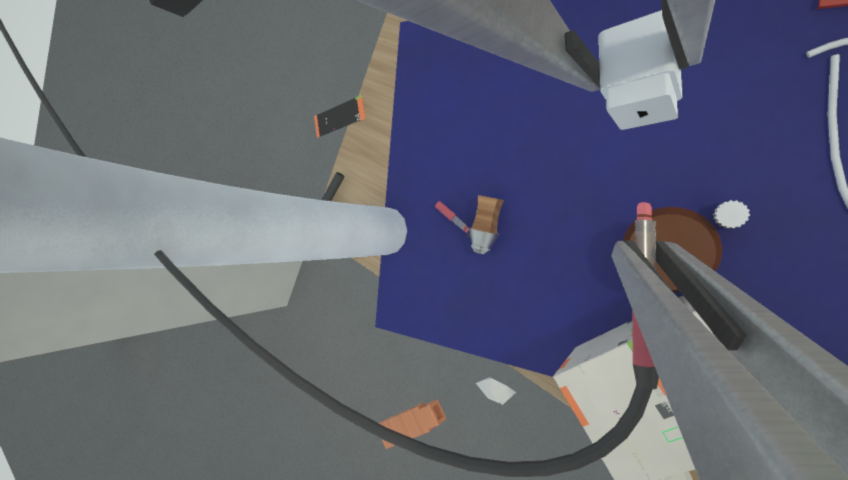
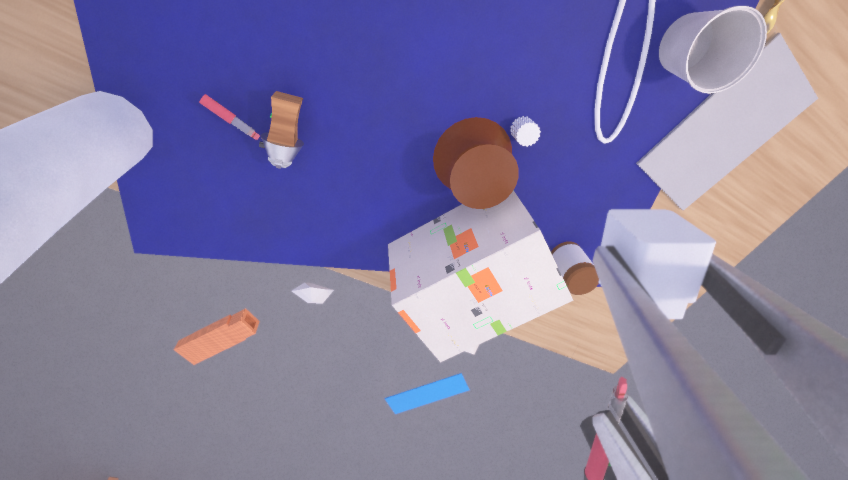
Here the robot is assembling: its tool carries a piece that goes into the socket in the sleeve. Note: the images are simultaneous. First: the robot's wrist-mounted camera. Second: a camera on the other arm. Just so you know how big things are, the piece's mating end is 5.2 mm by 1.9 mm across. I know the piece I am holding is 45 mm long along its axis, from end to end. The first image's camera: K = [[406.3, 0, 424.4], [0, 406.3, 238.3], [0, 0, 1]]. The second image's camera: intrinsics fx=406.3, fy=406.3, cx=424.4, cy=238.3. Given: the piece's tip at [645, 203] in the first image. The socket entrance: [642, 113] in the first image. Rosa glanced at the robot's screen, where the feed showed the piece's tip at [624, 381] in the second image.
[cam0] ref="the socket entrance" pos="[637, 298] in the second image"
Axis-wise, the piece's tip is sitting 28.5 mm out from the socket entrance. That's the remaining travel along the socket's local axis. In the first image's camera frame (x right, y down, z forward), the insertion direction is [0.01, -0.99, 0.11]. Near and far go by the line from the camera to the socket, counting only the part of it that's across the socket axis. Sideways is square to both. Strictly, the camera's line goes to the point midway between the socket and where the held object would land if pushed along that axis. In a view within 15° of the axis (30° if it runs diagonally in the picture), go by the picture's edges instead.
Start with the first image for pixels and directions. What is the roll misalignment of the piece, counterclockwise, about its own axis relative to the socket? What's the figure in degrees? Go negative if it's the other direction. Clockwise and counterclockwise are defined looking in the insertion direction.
+21

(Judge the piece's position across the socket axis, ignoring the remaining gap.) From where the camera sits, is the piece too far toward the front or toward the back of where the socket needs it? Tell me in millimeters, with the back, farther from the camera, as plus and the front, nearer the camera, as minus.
-4 mm

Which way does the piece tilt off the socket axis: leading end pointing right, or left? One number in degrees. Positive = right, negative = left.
+2

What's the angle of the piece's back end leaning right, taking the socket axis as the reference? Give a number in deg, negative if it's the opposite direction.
-2
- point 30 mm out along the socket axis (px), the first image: [647, 210]
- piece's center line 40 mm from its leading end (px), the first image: [646, 345]
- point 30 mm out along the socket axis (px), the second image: [617, 374]
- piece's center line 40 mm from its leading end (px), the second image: [597, 464]
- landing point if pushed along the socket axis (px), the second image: [645, 307]
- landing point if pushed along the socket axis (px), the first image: [640, 108]
